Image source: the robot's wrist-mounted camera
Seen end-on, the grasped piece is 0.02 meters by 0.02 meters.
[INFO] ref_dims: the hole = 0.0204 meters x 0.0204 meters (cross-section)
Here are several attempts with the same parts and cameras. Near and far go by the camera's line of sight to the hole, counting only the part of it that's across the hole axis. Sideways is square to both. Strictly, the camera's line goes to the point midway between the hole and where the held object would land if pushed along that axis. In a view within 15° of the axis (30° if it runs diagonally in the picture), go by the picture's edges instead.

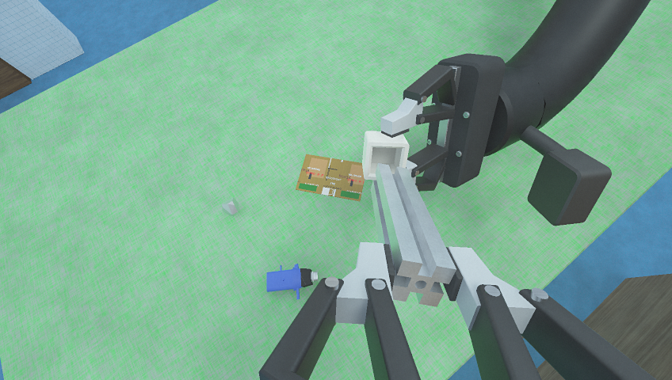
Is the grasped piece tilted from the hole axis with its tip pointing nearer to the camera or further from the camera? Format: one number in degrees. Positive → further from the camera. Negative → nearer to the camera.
3.4

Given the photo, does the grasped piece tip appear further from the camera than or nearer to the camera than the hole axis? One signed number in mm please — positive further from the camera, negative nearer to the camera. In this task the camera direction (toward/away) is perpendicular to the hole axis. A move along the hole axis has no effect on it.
6
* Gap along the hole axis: 14 mm

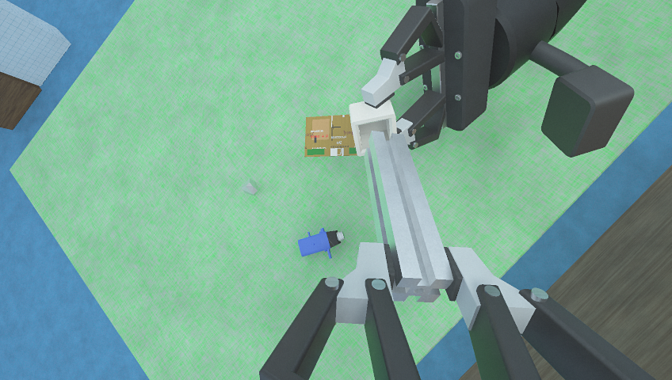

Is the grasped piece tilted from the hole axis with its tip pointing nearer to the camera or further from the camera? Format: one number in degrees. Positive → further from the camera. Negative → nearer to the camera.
-0.1

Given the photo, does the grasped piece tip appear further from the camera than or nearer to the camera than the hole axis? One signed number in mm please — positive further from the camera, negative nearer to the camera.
-4
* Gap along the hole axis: 17 mm

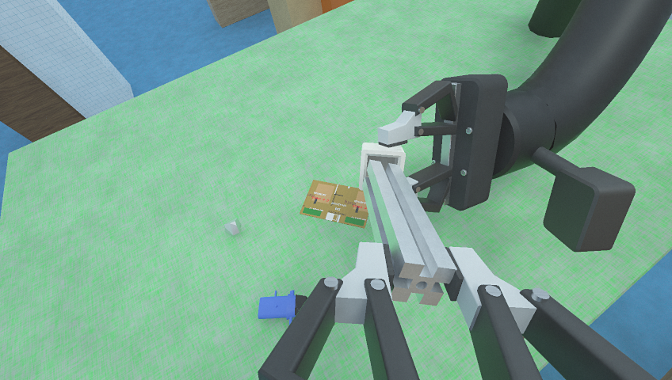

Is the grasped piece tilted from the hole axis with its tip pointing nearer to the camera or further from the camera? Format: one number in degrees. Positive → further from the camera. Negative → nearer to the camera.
-9.5

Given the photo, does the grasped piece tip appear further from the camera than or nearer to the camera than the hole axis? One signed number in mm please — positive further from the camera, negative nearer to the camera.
2
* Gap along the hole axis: 3 mm

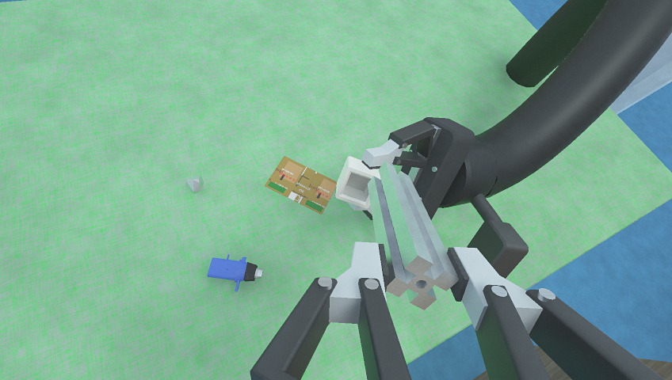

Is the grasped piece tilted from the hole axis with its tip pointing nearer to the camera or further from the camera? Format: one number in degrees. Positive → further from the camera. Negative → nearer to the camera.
0.8

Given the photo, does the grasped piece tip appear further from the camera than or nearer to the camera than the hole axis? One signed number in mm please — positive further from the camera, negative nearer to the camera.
-15
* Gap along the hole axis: 24 mm

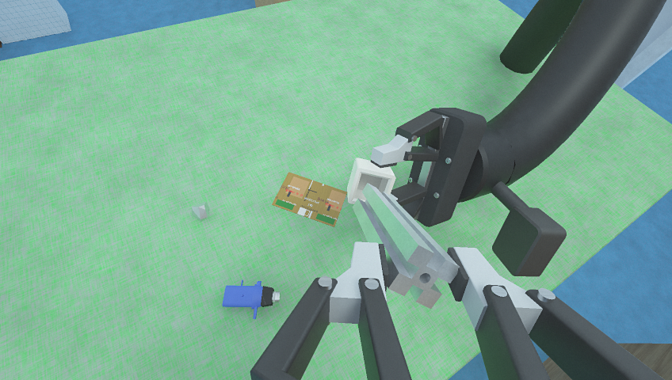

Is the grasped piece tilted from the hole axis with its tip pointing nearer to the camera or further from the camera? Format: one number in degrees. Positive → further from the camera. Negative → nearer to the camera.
7.2

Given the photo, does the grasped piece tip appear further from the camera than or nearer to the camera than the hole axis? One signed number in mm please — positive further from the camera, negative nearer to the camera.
3
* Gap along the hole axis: 13 mm

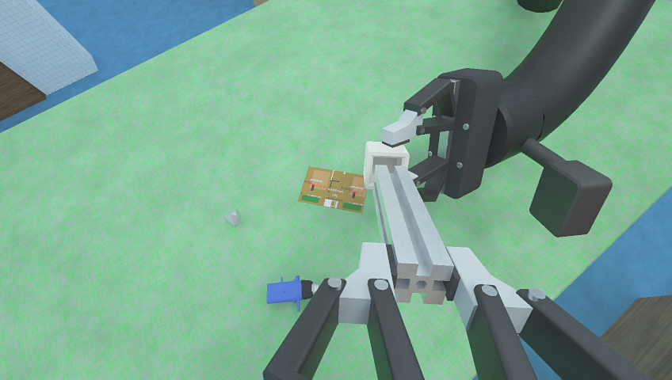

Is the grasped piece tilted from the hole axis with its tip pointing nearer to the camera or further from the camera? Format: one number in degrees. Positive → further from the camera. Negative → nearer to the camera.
0.0

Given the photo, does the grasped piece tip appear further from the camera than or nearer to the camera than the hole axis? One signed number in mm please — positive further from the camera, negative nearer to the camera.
0
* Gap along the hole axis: 13 mm

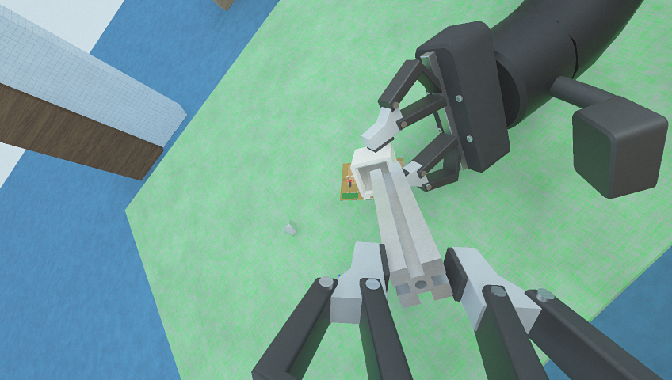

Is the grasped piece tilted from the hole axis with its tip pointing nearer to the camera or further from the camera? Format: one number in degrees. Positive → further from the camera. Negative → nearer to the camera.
8.7

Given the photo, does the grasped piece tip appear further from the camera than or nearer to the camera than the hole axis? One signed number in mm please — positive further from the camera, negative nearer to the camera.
-4
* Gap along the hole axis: 6 mm

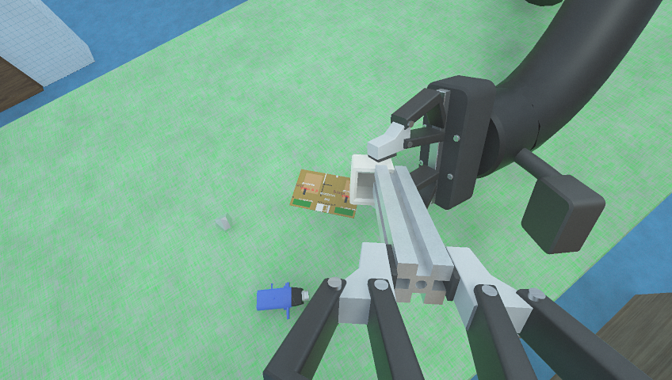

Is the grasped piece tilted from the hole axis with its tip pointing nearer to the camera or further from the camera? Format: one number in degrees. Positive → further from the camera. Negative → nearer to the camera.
1.9

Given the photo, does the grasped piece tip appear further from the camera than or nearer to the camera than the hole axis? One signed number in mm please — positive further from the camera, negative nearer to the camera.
-4
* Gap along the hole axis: 1 mm
